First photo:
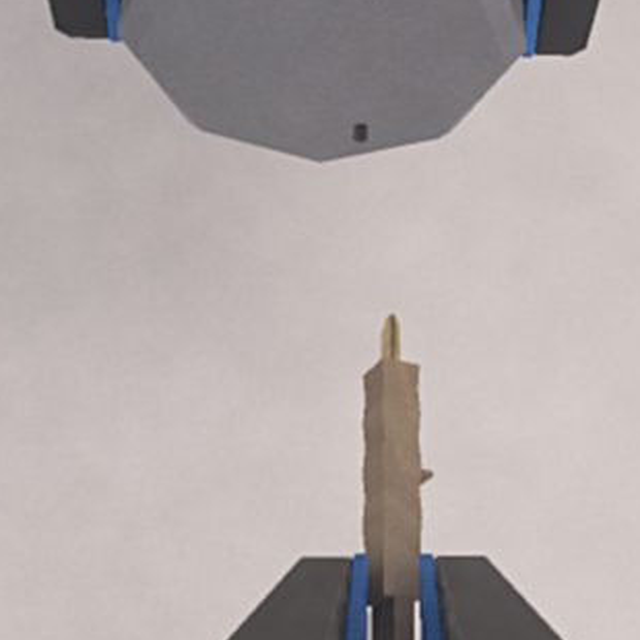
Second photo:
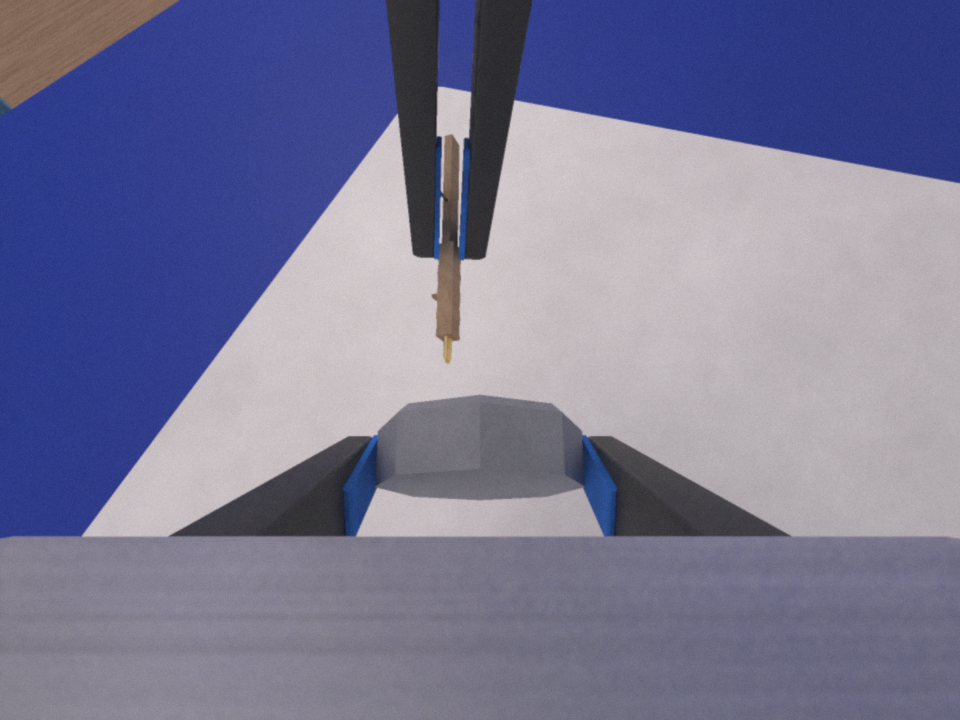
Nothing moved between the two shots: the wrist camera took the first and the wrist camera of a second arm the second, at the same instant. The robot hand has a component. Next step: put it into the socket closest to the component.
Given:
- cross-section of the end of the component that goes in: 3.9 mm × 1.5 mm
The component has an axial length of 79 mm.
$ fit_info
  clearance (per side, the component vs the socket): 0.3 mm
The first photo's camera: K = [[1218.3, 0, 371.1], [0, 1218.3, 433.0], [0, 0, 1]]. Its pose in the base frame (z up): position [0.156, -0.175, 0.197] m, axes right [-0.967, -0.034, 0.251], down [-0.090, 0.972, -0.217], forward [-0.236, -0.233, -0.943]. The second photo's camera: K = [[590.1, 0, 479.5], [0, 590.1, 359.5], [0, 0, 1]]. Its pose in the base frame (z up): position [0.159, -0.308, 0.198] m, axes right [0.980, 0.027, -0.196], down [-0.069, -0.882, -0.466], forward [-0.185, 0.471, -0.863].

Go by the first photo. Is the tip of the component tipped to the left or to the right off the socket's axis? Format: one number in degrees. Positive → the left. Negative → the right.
0

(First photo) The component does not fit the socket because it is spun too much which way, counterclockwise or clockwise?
clockwise

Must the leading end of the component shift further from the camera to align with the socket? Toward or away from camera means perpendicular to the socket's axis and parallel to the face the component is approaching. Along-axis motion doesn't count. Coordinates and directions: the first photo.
no

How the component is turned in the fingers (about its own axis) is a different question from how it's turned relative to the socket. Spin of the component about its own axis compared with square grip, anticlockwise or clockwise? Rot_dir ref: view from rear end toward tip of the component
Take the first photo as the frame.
clockwise

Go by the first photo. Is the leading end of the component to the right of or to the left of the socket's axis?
right
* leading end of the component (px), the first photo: [390, 316]
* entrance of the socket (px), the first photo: [360, 133]
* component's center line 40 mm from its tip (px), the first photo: [392, 612]
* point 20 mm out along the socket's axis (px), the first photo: [360, 265]
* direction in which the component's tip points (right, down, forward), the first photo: [0.00, -0.92, 0.39]
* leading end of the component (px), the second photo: [447, 363]
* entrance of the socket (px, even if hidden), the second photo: [460, 435]
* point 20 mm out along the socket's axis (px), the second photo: [461, 365]
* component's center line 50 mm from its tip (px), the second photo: [450, 215]
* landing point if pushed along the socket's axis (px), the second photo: [445, 441]
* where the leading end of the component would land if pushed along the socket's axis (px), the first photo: [389, 165]
